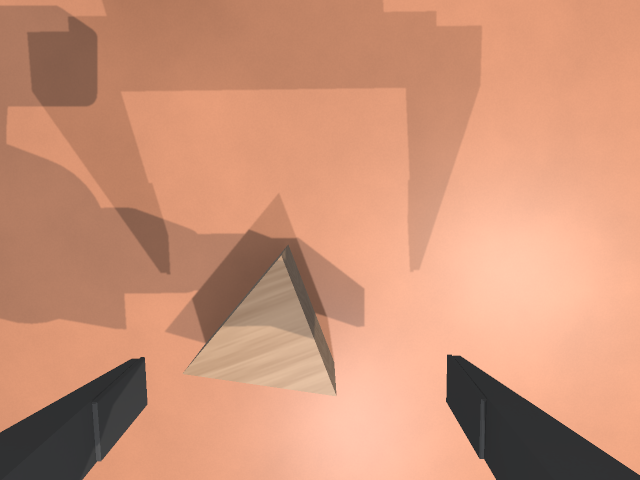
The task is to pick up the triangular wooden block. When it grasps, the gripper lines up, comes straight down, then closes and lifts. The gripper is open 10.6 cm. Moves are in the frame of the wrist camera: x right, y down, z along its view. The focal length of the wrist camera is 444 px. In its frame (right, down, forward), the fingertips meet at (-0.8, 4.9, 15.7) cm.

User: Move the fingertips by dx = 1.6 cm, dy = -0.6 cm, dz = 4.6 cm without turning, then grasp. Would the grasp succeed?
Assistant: No.
